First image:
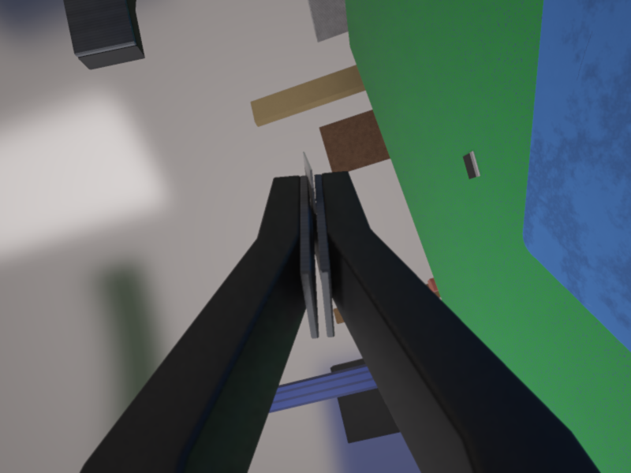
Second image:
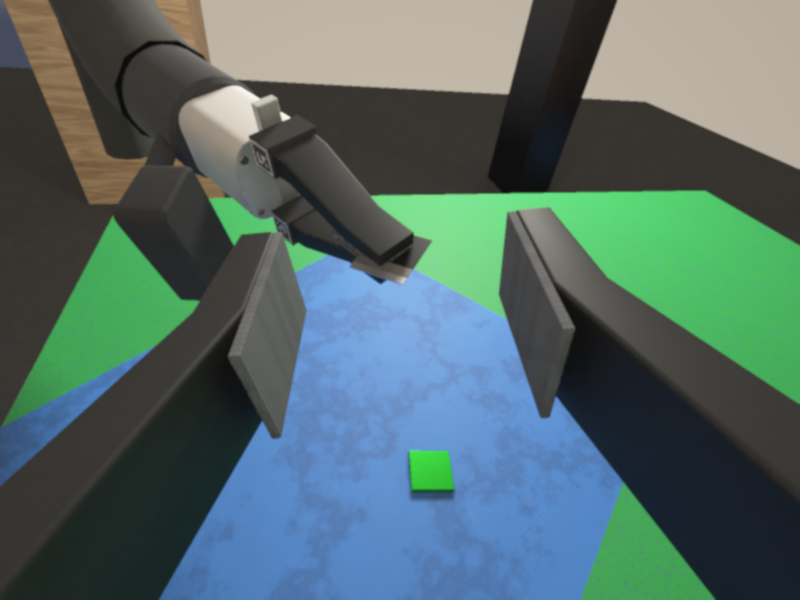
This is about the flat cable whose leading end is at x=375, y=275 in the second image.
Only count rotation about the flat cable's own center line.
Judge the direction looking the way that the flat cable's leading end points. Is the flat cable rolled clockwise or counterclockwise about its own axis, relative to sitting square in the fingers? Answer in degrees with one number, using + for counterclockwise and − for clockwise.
-5

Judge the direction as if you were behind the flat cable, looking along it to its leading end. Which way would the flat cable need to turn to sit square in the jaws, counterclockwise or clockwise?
Counterclockwise

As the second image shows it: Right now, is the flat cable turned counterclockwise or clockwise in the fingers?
Counterclockwise

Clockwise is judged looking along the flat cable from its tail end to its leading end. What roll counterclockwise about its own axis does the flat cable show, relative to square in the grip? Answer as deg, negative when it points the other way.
-5
